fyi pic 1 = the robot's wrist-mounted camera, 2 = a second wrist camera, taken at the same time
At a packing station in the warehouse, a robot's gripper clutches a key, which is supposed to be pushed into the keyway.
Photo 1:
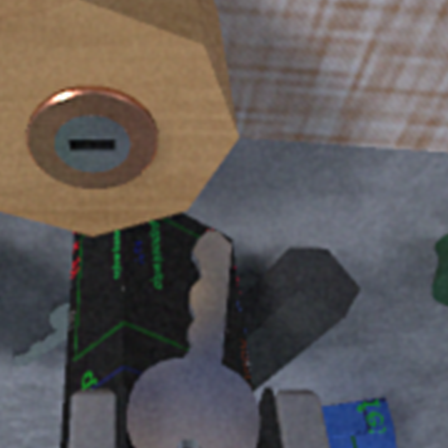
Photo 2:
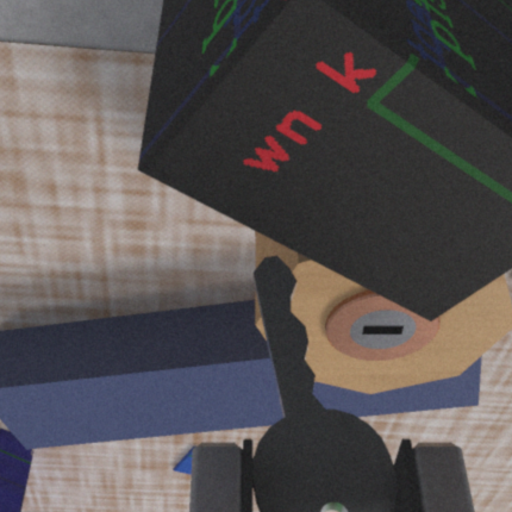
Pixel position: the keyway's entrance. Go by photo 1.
[92, 144]
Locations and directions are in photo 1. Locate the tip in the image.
[213, 234]
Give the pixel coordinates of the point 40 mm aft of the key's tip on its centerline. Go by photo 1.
[193, 410]
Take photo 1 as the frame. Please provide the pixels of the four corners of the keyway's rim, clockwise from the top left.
[68, 138], [115, 138], [115, 151], [69, 151]
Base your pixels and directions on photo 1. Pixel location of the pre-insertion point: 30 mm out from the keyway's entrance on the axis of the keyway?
[85, 280]
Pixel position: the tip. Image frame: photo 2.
[270, 260]
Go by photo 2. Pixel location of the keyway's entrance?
[382, 329]
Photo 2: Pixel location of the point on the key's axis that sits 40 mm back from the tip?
[321, 468]
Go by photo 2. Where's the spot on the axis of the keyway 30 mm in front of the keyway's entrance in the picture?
[402, 465]
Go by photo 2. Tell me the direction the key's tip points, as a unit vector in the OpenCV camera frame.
[-0.17, -0.78, 0.61]
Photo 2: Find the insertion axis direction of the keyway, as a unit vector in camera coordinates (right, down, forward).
[0.00, -0.75, 0.66]
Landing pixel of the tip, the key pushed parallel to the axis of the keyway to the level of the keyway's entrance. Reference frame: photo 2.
[270, 254]
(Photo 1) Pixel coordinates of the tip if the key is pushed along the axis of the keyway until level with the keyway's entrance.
[212, 230]
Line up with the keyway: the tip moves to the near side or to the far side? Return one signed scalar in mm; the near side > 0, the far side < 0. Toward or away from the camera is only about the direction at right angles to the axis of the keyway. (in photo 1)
+24.5
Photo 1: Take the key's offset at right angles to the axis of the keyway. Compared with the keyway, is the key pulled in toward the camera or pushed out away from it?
Pushed out
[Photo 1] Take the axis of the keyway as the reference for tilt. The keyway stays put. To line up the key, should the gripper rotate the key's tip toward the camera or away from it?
Rotate the tip 4° toward the camera.
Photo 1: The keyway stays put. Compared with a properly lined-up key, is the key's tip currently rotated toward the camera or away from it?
The tip is rotated 4° away from the camera.
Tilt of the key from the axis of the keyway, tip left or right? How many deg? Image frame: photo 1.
right, 10°
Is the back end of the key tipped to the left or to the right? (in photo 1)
left
